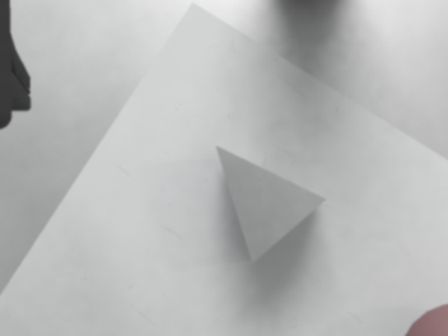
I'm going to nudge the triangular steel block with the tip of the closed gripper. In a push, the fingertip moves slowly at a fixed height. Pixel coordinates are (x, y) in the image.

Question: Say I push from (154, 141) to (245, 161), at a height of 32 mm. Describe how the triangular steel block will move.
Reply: It slides, and turns clockwise by about 35° (seen from above).
